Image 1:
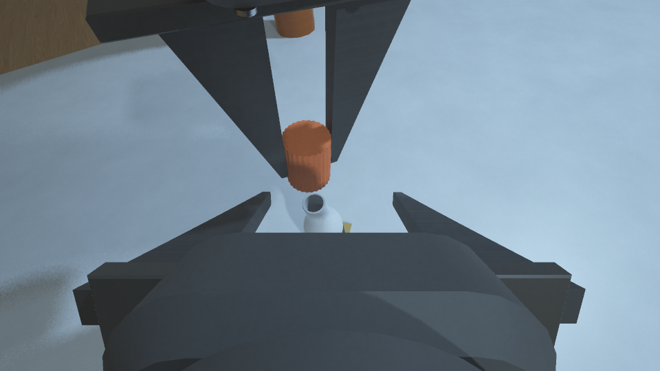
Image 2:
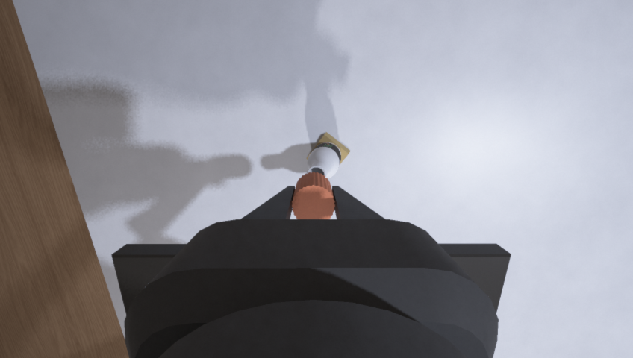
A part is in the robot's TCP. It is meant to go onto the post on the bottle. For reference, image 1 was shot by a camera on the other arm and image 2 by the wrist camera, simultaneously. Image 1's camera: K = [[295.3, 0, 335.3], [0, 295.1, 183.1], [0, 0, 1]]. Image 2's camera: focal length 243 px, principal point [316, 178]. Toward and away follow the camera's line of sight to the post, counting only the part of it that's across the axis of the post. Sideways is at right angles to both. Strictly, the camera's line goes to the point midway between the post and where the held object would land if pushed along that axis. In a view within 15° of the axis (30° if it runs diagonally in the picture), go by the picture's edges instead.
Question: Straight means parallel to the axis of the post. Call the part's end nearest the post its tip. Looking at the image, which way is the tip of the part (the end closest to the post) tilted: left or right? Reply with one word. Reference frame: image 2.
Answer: left
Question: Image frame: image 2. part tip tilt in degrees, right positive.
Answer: -8
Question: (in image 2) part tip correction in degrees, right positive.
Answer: 8
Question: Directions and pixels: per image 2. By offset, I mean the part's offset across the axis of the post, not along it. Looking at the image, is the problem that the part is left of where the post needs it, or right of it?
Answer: It's right of it.
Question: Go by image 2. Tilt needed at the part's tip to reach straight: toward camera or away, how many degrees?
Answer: Toward, 6°
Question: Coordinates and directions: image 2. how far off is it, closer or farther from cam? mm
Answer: closer, 1.6 mm
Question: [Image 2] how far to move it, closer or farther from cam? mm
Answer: farther, 1.6 mm
